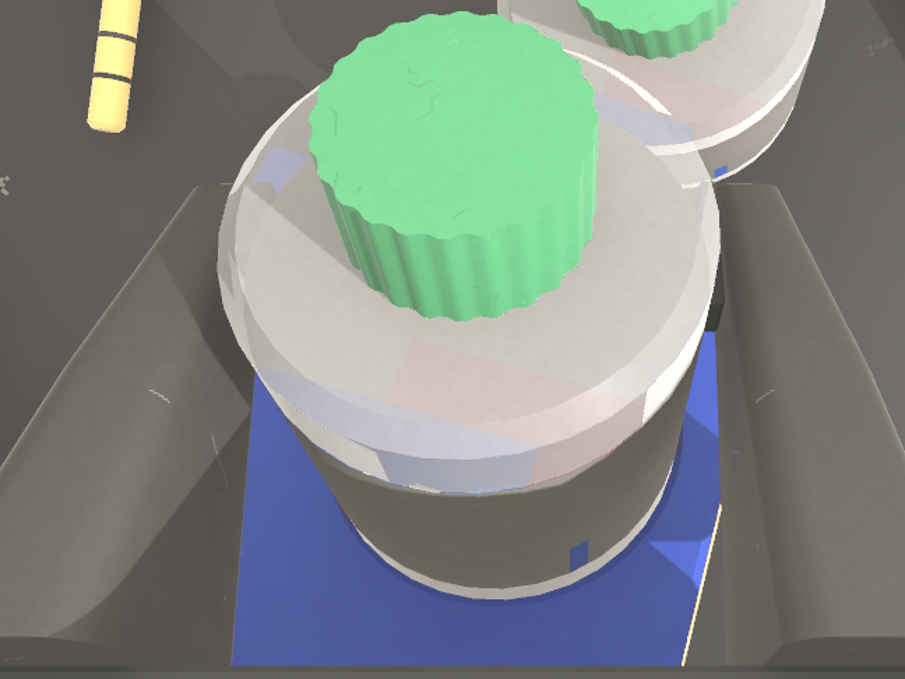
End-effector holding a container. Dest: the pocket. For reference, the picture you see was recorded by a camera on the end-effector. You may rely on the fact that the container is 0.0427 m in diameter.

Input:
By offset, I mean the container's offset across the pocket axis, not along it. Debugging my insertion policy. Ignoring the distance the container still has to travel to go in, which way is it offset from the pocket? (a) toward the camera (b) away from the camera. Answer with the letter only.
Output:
a
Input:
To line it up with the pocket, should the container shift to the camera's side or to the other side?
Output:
the other side
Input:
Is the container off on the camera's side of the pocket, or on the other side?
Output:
the camera's side
